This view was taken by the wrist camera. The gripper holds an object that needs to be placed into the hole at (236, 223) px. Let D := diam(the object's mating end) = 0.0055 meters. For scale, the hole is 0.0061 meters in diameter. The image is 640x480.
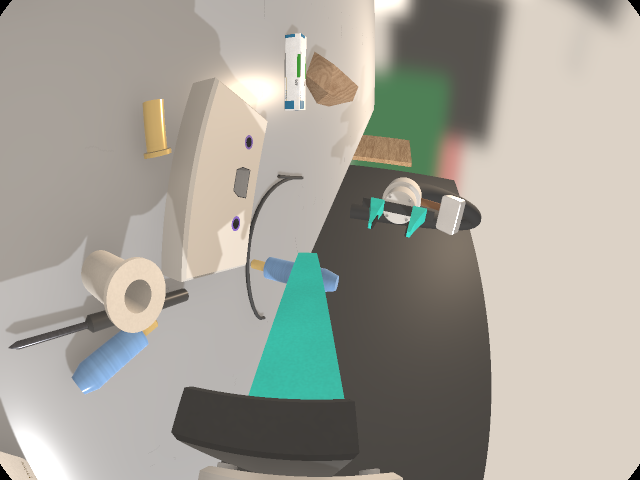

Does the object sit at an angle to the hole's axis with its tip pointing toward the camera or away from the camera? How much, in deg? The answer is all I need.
Away, 1°

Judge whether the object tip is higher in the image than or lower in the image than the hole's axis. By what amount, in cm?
Lower, 2.05 cm

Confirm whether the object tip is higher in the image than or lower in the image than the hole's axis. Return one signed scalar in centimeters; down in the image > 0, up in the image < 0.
2.05

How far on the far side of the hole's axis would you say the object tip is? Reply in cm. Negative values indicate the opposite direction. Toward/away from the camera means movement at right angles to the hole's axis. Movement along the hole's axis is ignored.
0.81

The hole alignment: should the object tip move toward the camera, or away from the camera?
Toward
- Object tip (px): (252, 263)
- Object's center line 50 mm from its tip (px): (336, 283)
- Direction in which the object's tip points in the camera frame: [-0.95, -0.17, 0.26]
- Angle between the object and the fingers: 71°
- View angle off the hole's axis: 56°
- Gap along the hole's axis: 1.09 cm
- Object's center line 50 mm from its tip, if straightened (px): (337, 281)
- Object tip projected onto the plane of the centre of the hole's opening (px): (236, 259)
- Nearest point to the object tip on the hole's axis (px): (252, 226)
